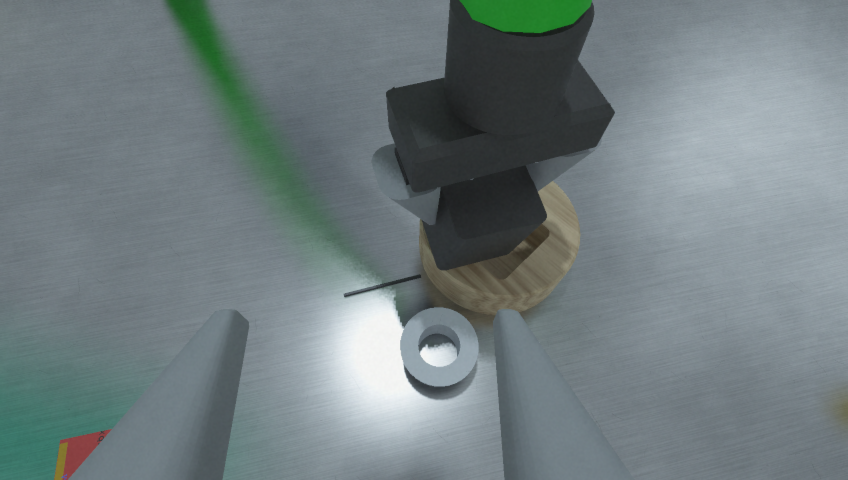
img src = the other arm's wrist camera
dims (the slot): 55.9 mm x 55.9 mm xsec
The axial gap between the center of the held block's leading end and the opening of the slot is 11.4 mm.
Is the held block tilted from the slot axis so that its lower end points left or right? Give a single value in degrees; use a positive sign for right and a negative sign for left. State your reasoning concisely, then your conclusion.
Lower end at (463, 225)
50 mm back along its center line: (484, 193)
If it were straight, that would be at (472, 183)
The difference has a component of 14.4 px right
At about 1.73 px/mm, that's 14.4 / 1.73 = 8.3 mm
Its upper end leans asin(8.3 / 50) = 10° that way, so its lower end points left
Final answer: -10
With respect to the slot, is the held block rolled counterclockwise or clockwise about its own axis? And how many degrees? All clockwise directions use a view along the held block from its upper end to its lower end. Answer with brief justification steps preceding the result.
Across its lower end, its midline runs from (451, 190) to (476, 262)
Matched to the slot, that would run from (436, 197) to (491, 254)
So it's rolled about 26° clockwise
Final answer: Clockwise, 26 deg
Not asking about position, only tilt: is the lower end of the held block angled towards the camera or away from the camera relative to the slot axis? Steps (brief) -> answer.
If it were straight, the held block would be seen about 30° from end-on
It's seen about 26° from end-on
Its upper end leans 30 - 26 = 4° towards the camera, so its lower end points away from the camera
Final answer: Away
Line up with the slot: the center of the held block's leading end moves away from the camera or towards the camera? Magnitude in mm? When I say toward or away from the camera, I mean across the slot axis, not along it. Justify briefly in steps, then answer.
Lower end at (463, 225), slot at (497, 231)
Gap along the axis ≈ 11.4 mm
Pushed straight in, it lands at (461, 233)
Its miss has a component of 11.9 px towards the camera
Scale that way ≈ 1.22 px/mm
Offset = 11.9 / 1.22 = 9.8 mm
Final answer: Away, 9.8 mm
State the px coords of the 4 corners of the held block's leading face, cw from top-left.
(414, 198), (486, 182), (513, 253), (438, 272)
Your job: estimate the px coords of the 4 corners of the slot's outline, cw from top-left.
(442, 229), (494, 185), (552, 232), (501, 282)
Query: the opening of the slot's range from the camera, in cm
31.2 cm
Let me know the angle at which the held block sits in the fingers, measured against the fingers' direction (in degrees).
11 deg
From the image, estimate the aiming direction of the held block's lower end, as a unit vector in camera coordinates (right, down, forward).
[-0.16, 0.34, 0.93]
